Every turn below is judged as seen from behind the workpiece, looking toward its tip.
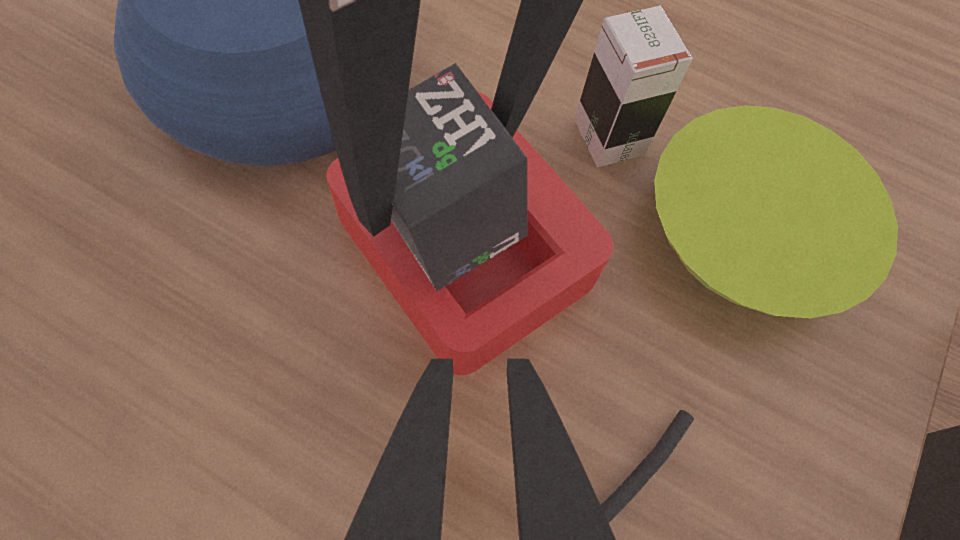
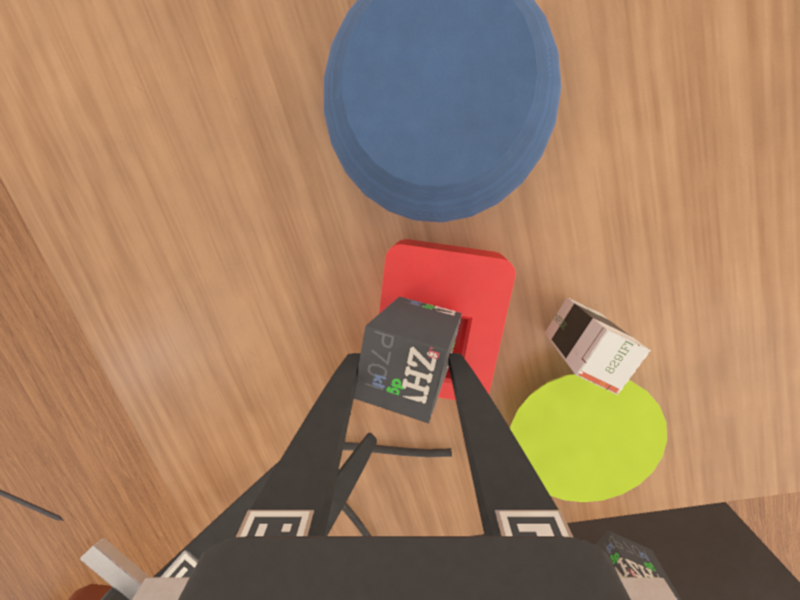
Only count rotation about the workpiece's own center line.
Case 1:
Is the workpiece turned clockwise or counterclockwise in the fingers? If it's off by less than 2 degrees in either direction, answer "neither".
Clockwise
